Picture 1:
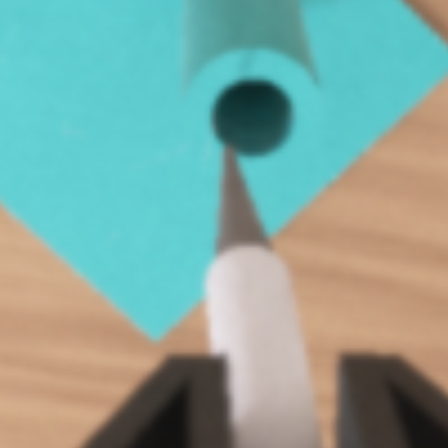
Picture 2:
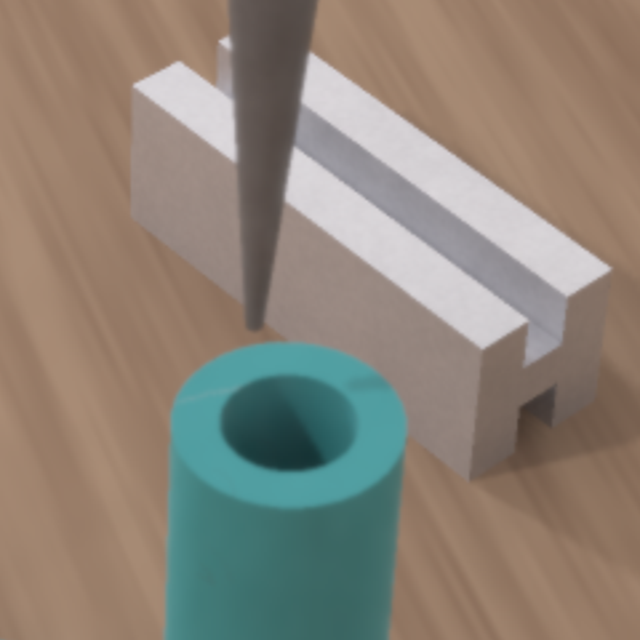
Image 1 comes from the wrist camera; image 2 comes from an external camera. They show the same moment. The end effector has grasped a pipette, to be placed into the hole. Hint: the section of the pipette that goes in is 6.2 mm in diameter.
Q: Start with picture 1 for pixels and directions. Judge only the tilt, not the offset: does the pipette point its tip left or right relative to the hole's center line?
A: Left
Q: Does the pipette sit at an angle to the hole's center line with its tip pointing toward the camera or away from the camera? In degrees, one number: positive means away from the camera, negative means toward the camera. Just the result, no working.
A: -1
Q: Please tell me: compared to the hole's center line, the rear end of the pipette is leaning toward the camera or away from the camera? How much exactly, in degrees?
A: 1° away
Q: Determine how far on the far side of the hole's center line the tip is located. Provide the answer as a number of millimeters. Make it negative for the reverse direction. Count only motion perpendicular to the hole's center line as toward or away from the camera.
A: 1.1
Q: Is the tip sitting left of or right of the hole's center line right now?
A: Left
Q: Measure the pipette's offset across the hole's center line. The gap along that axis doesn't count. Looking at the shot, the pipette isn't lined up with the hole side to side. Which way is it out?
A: Left
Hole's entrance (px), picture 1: (253, 118)
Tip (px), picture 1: (228, 151)
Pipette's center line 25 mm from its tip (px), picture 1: (242, 246)
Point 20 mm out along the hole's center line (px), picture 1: (260, 182)
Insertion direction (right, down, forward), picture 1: [0.00, -0.35, 0.94]
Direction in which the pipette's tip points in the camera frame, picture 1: [-0.03, -0.36, 0.93]
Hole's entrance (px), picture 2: (289, 422)
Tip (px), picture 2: (254, 324)
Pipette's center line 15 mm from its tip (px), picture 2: (263, 157)
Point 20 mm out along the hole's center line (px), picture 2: (302, 197)
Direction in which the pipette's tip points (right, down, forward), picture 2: [-0.11, 0.76, 0.64]
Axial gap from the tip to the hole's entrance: 7.2 mm
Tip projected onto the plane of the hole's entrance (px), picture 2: (250, 403)
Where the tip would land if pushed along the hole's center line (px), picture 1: (226, 129)
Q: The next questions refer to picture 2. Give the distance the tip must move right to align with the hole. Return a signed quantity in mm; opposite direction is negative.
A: 2.7
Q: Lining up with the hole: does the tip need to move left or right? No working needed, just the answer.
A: Right
